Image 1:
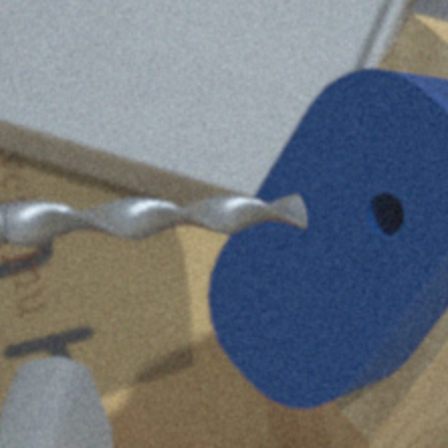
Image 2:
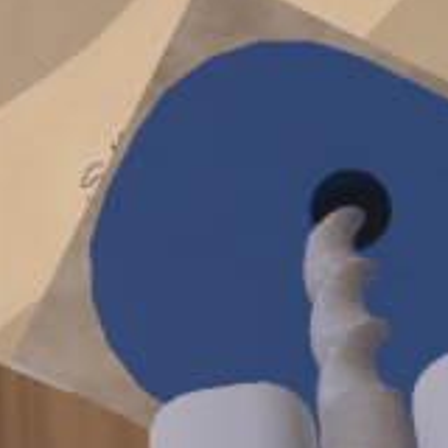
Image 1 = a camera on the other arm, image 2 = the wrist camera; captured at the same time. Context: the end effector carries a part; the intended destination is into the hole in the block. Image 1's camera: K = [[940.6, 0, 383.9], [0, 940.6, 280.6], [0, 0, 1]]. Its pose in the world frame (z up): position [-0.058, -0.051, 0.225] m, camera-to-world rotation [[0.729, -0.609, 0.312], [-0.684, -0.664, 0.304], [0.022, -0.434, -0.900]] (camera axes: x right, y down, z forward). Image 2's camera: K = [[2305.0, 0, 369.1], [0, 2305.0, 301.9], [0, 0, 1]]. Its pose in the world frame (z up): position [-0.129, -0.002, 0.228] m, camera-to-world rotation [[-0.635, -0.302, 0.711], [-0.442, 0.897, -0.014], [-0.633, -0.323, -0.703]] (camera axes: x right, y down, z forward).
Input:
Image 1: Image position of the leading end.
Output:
[300, 211]

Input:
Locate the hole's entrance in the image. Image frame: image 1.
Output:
[385, 214]

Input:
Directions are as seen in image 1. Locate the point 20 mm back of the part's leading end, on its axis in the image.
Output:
[138, 218]

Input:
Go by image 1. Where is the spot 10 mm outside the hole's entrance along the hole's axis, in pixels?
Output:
[343, 219]

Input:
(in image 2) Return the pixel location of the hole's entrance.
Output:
[350, 210]

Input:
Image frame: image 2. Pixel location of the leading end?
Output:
[335, 230]

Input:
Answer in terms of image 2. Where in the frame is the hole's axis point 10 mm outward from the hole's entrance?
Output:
[349, 201]

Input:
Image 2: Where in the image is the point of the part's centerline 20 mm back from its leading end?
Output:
[351, 335]

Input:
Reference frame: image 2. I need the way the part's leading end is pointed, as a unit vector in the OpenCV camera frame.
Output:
[-0.06, -0.31, 0.95]

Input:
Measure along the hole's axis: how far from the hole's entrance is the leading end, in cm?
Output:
1.59 cm

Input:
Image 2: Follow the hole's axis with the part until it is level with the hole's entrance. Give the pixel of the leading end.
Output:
[339, 241]

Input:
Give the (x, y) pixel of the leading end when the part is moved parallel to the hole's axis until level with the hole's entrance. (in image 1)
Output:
[371, 204]

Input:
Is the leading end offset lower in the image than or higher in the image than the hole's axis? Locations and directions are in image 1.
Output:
Higher

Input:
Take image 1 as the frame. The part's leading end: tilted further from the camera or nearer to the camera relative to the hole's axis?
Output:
Nearer

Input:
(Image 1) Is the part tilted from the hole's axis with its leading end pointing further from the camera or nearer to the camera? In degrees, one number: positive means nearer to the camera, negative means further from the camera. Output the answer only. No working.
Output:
18.9

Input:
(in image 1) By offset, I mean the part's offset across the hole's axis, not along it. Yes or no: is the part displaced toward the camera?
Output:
No

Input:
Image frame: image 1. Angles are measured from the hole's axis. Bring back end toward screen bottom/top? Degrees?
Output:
Toward screen bottom, 2.8°
